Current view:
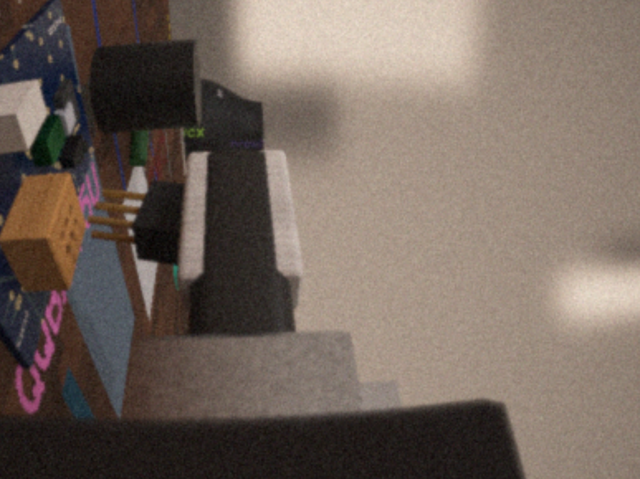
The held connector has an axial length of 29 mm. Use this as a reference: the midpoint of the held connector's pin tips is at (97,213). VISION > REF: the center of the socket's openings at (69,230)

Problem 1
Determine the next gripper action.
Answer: Swing the held connector's back end 10 degrees toward the top of the picture and 5 degrees to the far side, pivoting on its leading end. Move the held connector 0.0028 m toward the bottom of the picture and 0.0038 m to the far side. Then slide it straight in.
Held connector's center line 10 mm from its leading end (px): (152,220)
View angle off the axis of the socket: 70 degrees
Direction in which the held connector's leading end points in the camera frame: [-0.99, -0.15, 0.05]
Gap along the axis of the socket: 0.0067 m
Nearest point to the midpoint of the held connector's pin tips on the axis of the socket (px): (104,228)
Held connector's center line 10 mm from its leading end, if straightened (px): (153,210)
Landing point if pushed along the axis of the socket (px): (62,215)
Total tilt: 11 degrees
